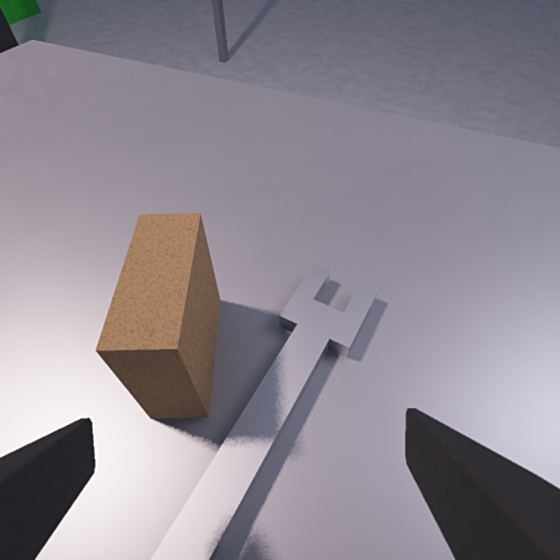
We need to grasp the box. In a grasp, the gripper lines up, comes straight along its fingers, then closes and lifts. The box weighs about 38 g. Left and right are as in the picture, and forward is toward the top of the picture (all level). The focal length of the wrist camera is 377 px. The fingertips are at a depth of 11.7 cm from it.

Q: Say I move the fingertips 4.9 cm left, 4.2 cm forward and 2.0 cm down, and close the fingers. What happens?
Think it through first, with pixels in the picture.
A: Open fingertips: [29, 354] and [257, 348]
Their height above the table: 4.9 cm
Way in: clear.
The fingers overlap it by 2.3 cm from their tips.
Width at the pads: 3.0 cm
Once gripped, the pads press on it head-on.
Weight: about 38 g
Center of mass: [174, 318]
The pads can hold that.
Answer: It's held firmly, and lifts cleanly.

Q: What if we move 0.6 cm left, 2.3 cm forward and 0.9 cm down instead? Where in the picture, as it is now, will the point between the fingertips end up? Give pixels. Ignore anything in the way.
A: [237, 382]

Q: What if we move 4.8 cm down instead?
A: [258, 475]

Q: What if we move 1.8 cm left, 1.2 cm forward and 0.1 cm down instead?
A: [196, 402]

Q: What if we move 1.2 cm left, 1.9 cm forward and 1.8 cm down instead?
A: [225, 402]

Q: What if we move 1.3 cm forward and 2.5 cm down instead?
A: [256, 424]

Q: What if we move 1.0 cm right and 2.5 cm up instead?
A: [282, 409]

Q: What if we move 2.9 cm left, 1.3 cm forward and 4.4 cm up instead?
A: [120, 327]
